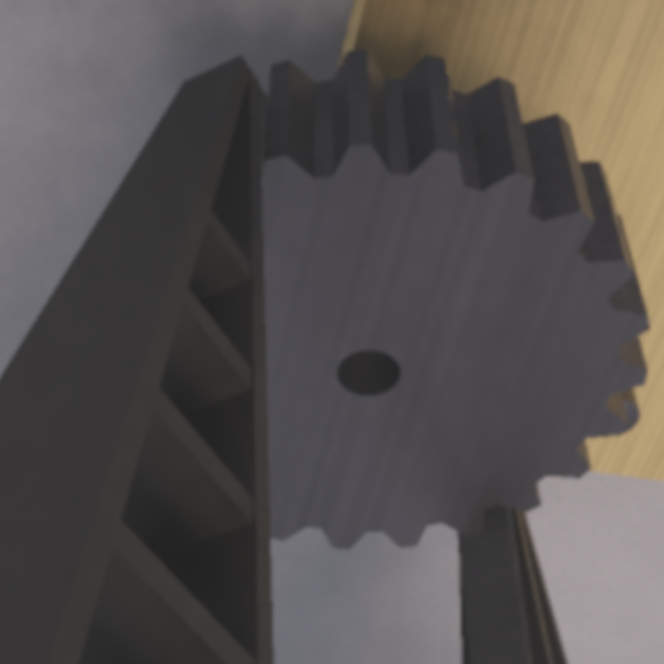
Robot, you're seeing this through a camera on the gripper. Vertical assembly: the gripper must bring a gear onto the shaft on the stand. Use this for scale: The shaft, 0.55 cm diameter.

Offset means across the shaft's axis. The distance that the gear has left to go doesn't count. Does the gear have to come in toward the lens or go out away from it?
out
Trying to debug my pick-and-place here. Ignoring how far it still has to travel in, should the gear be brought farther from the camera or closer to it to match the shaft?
Farther
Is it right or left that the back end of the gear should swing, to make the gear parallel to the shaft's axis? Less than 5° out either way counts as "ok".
ok
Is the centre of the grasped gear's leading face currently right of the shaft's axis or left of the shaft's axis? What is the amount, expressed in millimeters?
23.2 mm left
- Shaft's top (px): (616, 424)
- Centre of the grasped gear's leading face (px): (365, 270)
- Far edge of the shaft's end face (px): (617, 435)
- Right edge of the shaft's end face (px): (633, 421)
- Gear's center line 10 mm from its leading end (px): (367, 340)
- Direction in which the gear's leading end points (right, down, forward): [0.00, -0.62, 0.78]
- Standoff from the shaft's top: 0.2 mm
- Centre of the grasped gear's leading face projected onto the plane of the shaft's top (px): (365, 269)
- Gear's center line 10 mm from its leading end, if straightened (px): (367, 340)
